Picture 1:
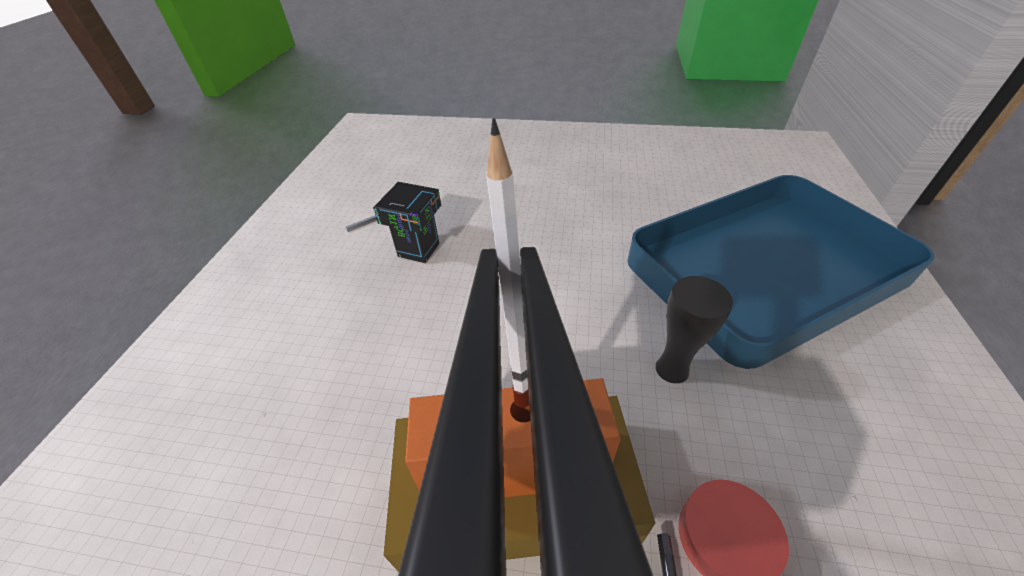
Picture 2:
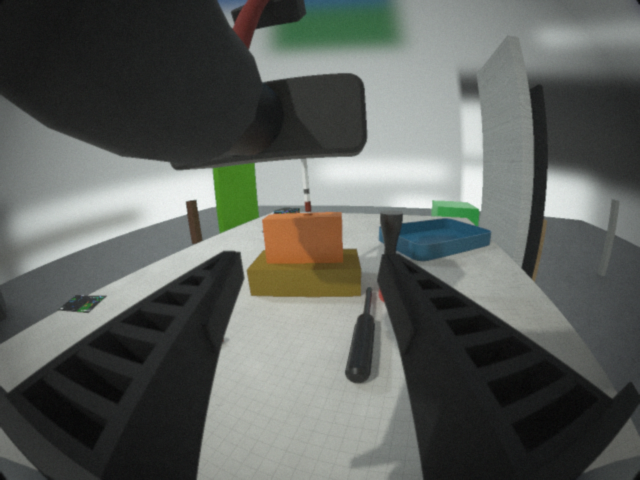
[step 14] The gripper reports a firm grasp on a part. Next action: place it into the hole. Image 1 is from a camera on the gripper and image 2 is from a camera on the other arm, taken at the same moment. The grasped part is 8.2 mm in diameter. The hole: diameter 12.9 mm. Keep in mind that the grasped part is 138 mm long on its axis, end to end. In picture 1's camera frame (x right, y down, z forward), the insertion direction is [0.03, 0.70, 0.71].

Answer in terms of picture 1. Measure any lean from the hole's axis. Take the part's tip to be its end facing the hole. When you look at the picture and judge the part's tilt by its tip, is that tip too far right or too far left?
The tip is too far right.

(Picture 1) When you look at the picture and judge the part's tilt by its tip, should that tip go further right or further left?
The tip should go further left.

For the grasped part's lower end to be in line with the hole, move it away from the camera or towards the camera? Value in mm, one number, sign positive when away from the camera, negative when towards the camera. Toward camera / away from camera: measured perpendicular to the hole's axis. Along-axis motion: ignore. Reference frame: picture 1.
-3

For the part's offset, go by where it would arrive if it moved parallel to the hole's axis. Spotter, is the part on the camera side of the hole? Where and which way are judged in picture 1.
No

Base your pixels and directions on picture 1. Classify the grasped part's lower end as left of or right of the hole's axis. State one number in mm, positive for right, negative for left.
0
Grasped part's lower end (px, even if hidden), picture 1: (522, 400)
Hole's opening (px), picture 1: (523, 409)
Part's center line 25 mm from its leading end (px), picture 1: (519, 371)
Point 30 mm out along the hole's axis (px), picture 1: (522, 374)
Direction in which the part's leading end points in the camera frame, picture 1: [0.07, 0.70, 0.71]
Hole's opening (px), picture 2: (308, 214)
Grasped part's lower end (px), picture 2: (308, 211)
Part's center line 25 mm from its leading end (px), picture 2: (306, 192)
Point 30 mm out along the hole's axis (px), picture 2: (307, 190)
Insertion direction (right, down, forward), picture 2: [0.04, 0.96, 0.28]
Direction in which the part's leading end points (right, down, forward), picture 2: [0.08, 0.96, 0.27]
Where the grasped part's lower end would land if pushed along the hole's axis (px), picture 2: (308, 214)
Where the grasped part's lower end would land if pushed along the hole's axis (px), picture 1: (523, 403)
